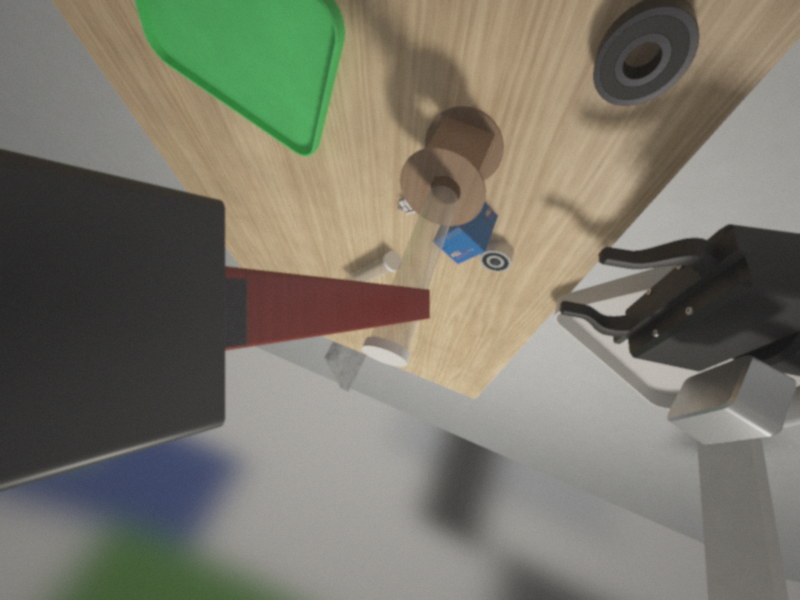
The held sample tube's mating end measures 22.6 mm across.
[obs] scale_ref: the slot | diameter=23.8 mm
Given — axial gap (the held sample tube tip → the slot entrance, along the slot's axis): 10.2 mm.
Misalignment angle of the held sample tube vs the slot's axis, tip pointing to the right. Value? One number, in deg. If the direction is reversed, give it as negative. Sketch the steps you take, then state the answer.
Tip at x=442, y=197
50 mm back along its center line: x=423, y=249
If it were straight, that would be at x=418, y=244
The difference has a component of 6.7 px to the right
At about 1.5 px/mm, that's 6.7 / 1.5 = 4.5 mm
Its back end leans asin(4.5 / 50) = 5° that way, so its tip points to the left
Final answer: -5
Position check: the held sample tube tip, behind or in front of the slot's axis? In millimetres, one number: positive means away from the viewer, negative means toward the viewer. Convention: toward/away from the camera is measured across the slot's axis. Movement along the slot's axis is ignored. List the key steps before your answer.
Tip at x=442, y=197, slot at x=444, y=190
Gap along the axis ≈ 10.2 mm
Pushed straight in, it lands at x=447, y=188
Its miss has a component of 3.0 px toward the viewer
Scale that way ≈ 1.07 px/mm
Offset = 3.0 / 1.07 = 2.8 mm
Final answer: -2.8
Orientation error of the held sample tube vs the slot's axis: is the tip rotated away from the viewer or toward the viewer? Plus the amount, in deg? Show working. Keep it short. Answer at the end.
Tip at x=442, y=197
50 mm back along its center line: x=423, y=249
If it were straight, that would be at x=418, y=244
The difference has a component of 2.1 px away from the viewer
At about 0.96 px/mm, that's 2.1 / 0.96 = 2.2 mm
Its back end leans asin(2.2 / 50) = 3° that way, so its tip points toward the viewer
Final answer: toward, 3°
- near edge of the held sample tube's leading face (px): x=447, y=187
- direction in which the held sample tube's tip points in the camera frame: [0.32, -0.84, 0.44]
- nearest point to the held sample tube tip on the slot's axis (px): x=440, y=199
